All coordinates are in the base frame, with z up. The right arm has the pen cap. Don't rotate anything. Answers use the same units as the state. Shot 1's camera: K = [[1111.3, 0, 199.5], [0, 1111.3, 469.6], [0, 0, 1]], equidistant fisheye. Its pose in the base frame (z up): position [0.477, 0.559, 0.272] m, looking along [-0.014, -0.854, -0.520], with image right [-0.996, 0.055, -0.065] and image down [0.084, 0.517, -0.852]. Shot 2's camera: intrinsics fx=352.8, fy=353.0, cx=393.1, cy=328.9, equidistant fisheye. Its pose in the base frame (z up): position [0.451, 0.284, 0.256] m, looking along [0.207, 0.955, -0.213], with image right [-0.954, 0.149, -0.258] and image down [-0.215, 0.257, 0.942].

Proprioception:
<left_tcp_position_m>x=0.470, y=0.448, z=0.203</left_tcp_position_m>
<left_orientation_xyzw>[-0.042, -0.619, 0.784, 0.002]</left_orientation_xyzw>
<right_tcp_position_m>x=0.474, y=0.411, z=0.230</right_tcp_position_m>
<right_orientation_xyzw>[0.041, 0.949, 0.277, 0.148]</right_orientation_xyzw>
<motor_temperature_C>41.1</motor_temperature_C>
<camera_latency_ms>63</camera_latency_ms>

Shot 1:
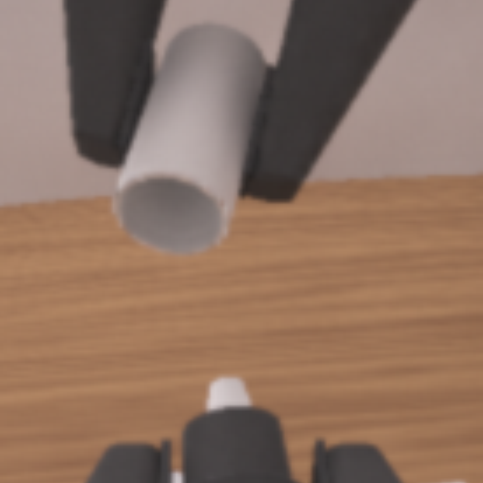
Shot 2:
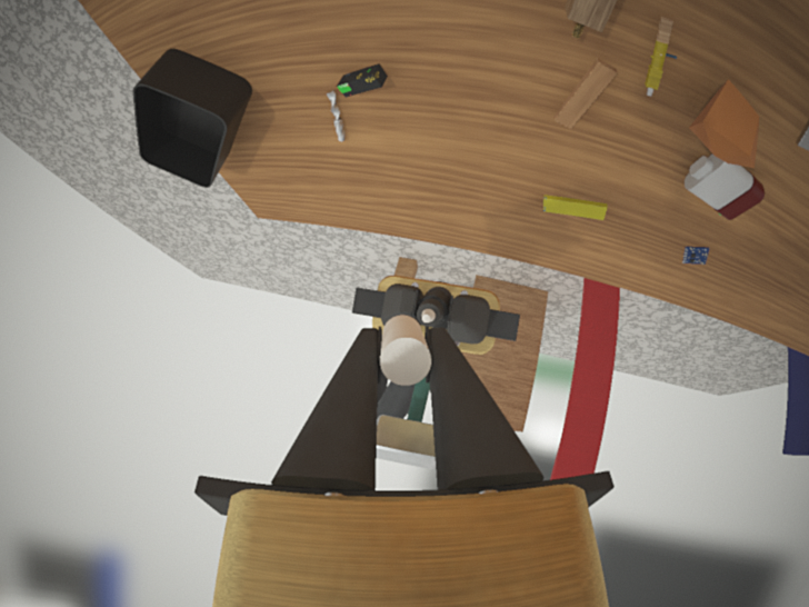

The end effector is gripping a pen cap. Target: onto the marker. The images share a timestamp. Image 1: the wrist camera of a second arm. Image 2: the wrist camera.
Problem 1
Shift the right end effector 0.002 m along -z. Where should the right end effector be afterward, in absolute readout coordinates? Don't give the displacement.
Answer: x=0.474, y=0.411, z=0.228

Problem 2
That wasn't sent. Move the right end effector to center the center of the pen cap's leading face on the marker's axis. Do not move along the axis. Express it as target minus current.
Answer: x=-0.005, y=0.000, z=-0.001
